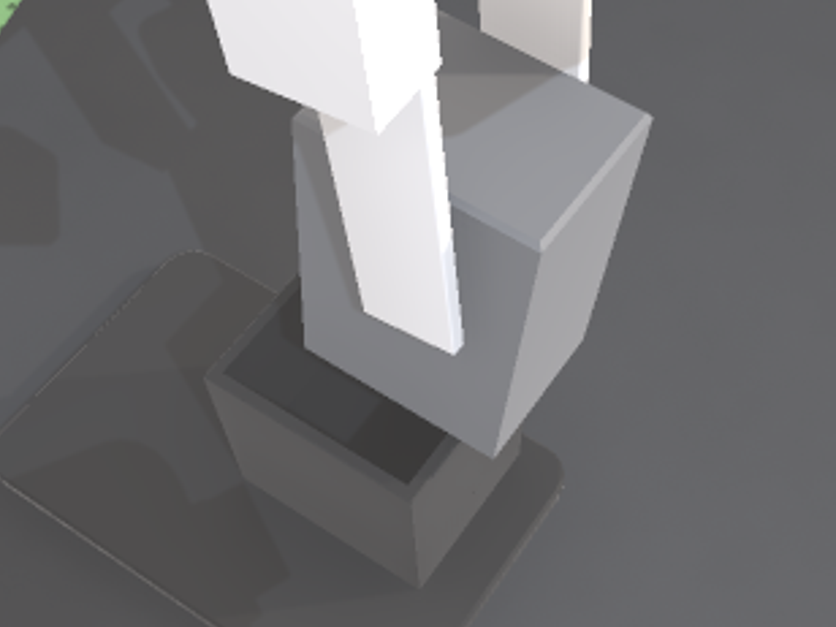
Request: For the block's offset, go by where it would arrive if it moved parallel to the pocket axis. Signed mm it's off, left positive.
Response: -15.6 mm
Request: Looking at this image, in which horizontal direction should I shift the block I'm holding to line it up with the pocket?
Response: To the left.
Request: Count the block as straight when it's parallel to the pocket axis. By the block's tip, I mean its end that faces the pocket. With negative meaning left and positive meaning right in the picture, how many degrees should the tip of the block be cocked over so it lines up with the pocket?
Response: 6°
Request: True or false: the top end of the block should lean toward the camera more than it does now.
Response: True
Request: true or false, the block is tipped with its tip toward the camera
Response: true
